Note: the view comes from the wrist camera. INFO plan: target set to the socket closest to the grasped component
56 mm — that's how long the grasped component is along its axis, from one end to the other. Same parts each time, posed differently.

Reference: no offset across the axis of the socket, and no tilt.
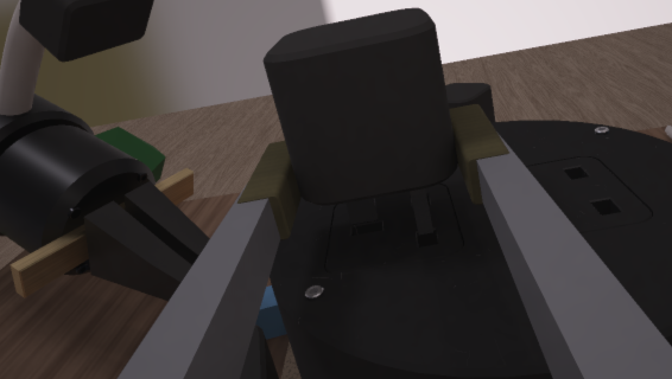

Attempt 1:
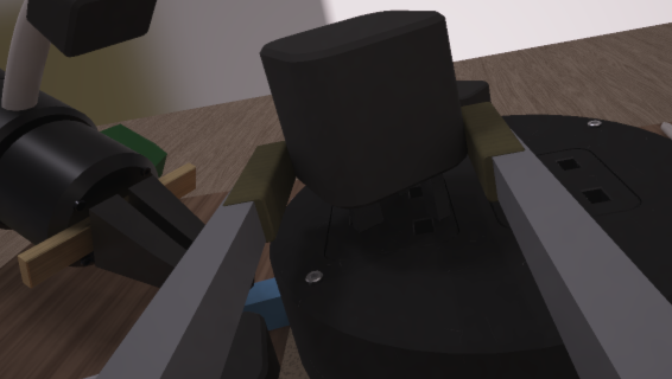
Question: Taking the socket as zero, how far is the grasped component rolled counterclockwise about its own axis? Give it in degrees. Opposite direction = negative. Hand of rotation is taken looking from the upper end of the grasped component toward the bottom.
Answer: 28

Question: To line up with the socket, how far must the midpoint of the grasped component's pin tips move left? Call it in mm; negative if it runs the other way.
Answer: 0.3
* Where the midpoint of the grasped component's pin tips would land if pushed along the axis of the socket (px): (392,220)

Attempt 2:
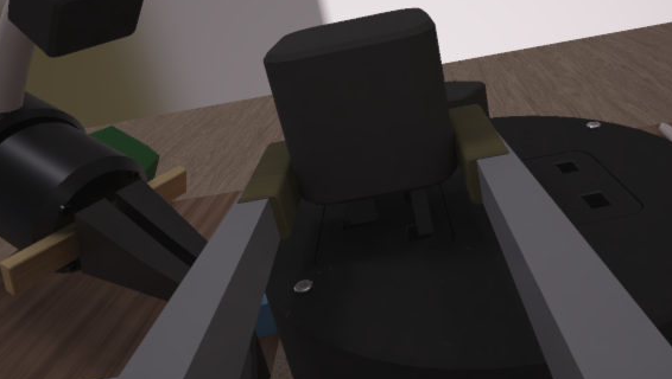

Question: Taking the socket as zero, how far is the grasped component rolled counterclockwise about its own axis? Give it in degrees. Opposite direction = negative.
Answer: 0

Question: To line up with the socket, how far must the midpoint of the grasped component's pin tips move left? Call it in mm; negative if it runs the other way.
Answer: 2.3
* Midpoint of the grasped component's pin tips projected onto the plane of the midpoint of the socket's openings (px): (390,216)

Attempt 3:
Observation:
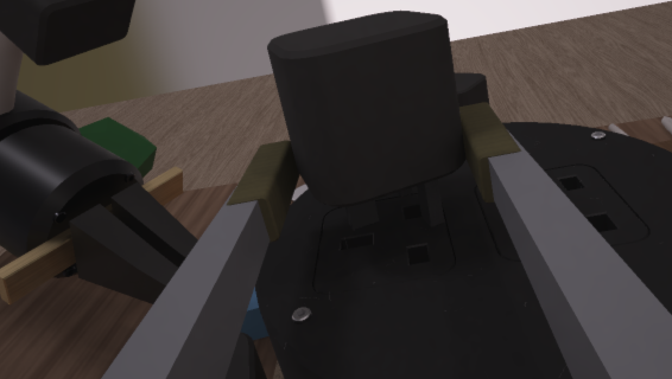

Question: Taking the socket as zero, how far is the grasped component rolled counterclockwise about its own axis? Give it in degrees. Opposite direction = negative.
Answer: 20

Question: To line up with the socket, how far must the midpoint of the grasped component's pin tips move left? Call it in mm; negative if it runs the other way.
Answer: 3.0
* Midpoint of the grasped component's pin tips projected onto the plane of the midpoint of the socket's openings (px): (390,226)

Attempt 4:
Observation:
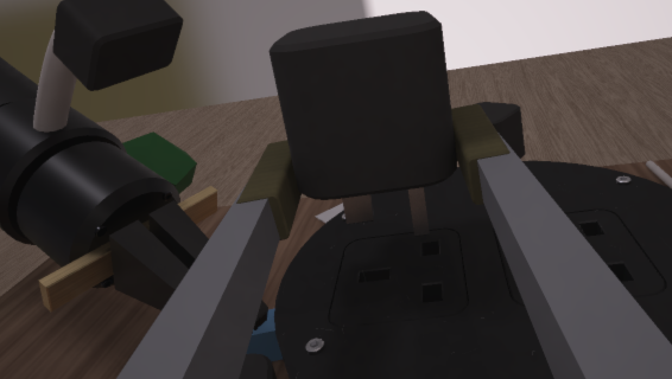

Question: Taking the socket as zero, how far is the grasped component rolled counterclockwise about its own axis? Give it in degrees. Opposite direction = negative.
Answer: 4

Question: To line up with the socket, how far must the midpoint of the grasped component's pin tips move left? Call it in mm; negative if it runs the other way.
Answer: -0.5
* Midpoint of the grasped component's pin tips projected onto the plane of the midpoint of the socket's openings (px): (395,264)

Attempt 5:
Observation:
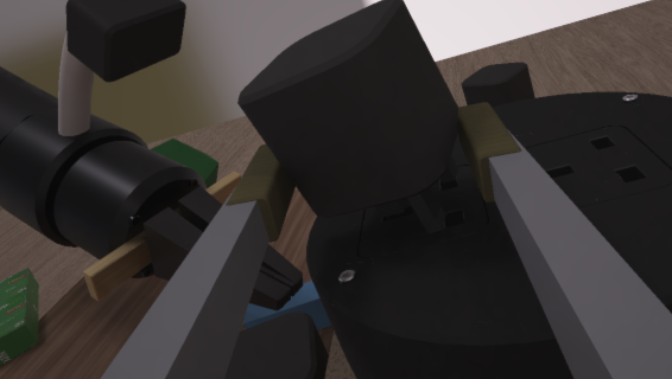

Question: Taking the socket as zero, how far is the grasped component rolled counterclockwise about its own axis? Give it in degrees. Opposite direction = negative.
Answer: -17

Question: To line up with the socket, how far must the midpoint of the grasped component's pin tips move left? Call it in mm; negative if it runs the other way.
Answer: -1.2
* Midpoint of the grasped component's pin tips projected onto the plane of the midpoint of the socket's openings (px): (419,215)
